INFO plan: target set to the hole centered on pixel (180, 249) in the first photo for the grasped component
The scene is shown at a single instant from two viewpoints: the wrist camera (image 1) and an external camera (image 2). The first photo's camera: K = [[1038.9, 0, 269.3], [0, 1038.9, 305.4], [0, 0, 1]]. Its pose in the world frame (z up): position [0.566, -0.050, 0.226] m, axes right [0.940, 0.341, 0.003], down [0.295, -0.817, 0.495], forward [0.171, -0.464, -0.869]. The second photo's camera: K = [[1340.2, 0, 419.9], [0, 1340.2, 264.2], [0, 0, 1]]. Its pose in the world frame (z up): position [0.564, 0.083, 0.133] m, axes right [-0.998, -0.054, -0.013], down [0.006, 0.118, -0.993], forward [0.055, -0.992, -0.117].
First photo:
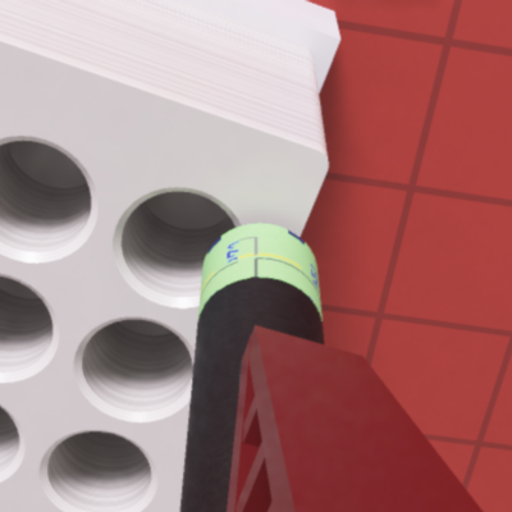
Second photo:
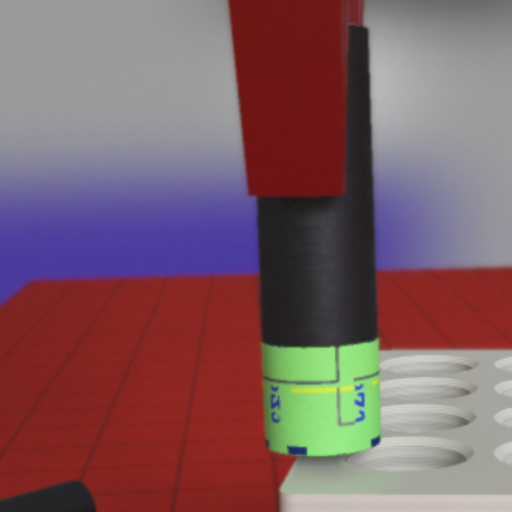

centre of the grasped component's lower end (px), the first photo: (259, 273)
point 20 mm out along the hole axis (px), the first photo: (169, 312)
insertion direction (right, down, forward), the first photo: [0.00, -0.50, 0.87]
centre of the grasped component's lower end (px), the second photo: (323, 444)
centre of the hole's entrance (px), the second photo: (407, 452)
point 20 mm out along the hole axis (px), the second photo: (405, 328)
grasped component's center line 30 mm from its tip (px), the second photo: (317, 255)
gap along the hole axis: 1.6 mm
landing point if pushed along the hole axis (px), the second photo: (324, 454)
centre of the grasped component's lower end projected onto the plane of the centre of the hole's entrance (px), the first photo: (259, 269)

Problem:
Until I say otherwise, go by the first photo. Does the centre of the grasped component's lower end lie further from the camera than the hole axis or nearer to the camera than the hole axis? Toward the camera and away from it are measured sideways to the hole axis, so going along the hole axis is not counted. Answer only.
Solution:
further

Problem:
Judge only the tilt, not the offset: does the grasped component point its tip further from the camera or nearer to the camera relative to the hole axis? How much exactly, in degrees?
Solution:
nearer, 2 deg

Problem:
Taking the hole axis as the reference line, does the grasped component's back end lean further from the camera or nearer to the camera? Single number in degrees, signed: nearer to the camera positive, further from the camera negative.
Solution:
-2

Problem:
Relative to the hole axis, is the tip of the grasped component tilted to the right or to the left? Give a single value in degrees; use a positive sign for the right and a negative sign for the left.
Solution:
-1

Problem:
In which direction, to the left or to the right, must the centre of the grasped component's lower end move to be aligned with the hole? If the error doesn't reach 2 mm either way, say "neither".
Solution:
left

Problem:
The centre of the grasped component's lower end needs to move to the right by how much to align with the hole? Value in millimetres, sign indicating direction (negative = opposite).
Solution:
-12.9

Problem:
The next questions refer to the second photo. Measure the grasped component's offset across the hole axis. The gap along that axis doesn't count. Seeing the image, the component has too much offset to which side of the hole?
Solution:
The left

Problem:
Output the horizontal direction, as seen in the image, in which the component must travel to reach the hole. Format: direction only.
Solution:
right
